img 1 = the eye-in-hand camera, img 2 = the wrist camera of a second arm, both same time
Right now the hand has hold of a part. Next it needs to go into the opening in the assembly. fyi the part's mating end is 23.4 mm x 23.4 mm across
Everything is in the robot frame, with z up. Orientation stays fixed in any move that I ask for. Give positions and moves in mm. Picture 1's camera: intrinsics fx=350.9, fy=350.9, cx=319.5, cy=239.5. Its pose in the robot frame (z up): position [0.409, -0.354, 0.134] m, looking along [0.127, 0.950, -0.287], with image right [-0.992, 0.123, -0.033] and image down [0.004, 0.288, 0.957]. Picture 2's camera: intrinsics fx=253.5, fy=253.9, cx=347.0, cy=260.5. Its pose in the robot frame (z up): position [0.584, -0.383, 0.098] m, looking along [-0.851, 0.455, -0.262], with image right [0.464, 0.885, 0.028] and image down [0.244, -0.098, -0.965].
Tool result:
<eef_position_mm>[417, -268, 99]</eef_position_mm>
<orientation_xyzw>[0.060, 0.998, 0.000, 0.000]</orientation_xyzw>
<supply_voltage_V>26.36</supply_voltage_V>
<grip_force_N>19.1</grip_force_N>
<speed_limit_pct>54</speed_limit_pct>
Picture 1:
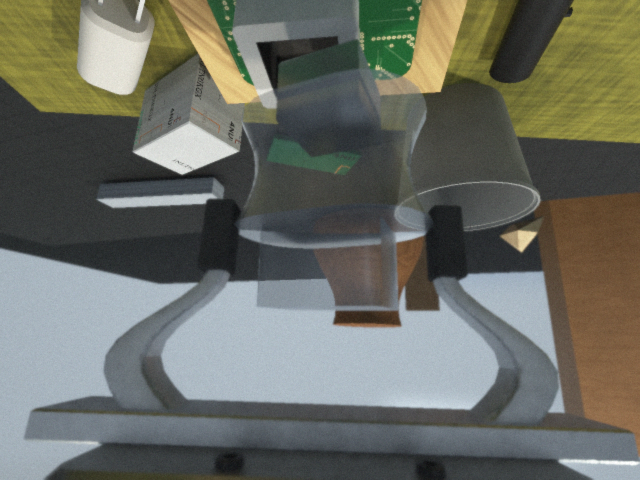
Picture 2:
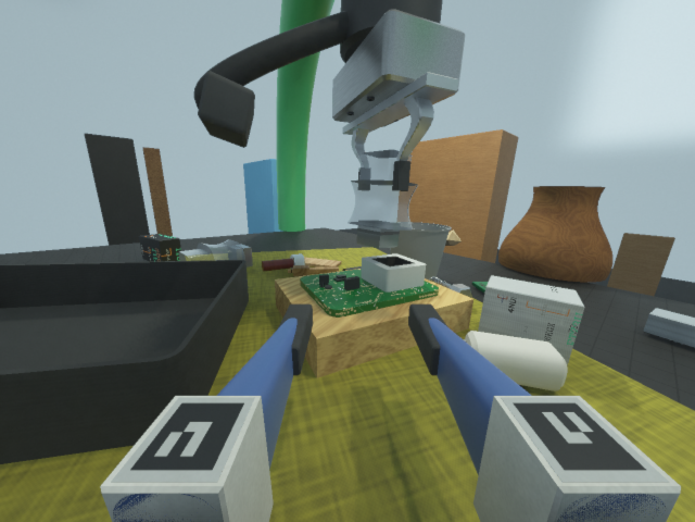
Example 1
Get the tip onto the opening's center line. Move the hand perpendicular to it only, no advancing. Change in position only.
[11, 9, 0]
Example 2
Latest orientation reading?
[0.060, 0.998, 0.000, 0.000]
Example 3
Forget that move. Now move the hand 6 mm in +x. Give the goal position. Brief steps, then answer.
Now at [417, -268, 99]
Move by [6, 0, 0]
x: 417 + 6 = 423
y: -268 + 0 = -268
z: 99 + 0 = 99
Final answer: [423, -268, 99]
